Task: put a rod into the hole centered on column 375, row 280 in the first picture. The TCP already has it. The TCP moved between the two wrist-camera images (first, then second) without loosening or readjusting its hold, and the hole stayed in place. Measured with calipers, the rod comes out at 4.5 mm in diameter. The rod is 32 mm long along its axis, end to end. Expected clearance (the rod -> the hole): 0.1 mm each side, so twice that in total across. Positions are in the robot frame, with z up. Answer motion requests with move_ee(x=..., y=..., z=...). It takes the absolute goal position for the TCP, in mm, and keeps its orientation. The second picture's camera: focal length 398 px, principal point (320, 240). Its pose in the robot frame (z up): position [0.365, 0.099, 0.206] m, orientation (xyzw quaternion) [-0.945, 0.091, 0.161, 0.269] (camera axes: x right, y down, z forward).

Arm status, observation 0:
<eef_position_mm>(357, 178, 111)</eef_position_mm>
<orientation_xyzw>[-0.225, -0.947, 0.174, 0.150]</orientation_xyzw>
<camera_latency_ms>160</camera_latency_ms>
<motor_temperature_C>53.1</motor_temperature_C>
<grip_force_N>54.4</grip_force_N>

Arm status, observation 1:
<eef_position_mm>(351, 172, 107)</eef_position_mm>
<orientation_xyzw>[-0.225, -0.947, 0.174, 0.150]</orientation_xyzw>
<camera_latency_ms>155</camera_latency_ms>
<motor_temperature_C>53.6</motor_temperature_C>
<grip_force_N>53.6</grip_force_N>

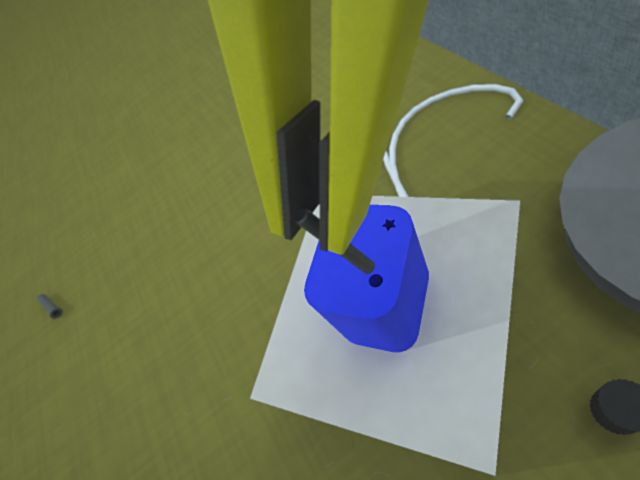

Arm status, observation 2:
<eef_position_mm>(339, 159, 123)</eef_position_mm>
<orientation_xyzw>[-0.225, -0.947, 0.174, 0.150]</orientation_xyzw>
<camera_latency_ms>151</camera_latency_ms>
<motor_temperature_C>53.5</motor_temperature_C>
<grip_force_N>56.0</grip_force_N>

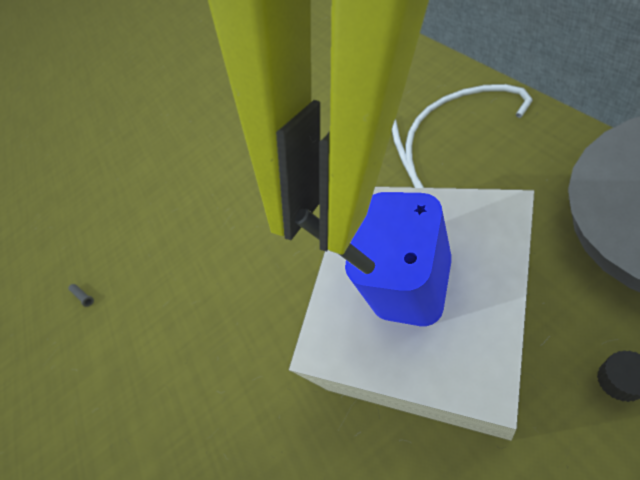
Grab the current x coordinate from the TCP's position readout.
339 mm
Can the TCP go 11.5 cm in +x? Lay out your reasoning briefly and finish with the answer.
Now at (339, 159, 123)
Move by (115, 0, 0)
x: 339 + 115 = 454
y: 159 + 0 = 159
z: 123 + 0 = 123
=> move_ee(x=454, y=159, z=123)
